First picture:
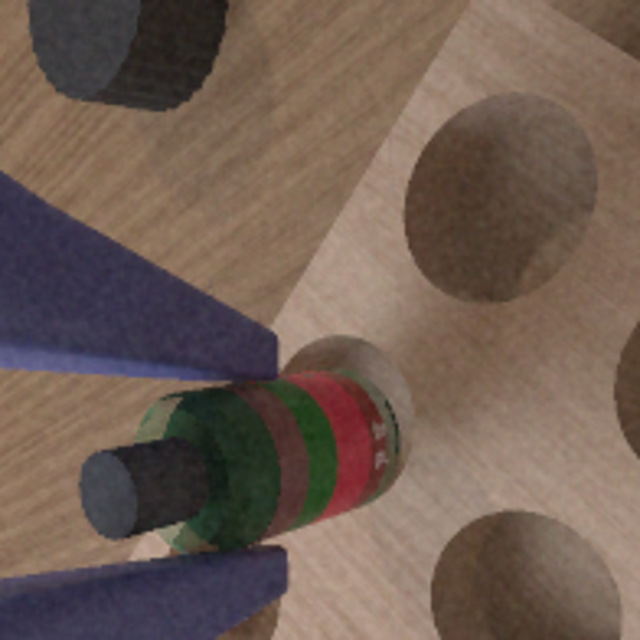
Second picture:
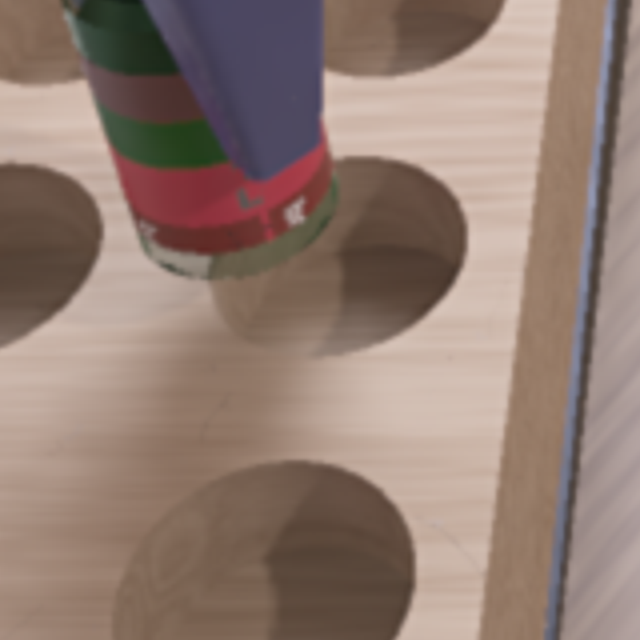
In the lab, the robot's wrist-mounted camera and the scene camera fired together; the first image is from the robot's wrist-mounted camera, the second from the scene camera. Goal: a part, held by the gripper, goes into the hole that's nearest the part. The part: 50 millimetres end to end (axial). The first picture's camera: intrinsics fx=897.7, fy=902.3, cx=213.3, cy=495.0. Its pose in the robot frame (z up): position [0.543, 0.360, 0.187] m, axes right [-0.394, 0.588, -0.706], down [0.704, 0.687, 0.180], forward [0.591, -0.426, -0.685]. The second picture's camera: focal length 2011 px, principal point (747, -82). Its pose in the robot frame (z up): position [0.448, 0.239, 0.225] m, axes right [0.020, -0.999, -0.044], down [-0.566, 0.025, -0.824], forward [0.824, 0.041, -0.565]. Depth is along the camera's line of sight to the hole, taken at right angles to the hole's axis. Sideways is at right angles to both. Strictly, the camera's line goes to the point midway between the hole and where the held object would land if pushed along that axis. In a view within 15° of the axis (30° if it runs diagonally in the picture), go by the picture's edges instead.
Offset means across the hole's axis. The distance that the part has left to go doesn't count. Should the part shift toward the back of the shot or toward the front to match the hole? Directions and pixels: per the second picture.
Toward the back

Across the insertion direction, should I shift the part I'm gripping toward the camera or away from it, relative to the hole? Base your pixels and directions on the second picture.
I should shift it away from the camera.

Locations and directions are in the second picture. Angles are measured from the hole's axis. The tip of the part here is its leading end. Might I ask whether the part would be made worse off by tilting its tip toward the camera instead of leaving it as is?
Yes
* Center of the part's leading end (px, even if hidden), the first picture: (347, 437)
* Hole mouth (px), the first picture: (337, 422)
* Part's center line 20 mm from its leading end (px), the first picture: (266, 457)
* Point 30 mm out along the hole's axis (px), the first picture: (226, 431)
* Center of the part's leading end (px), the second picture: (242, 220)
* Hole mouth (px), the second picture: (339, 251)
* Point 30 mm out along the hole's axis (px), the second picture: (289, 69)
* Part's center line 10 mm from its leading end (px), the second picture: (223, 153)
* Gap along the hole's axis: 10.9 mm
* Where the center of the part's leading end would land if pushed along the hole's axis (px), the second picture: (262, 283)
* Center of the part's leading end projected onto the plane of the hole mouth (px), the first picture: (382, 434)
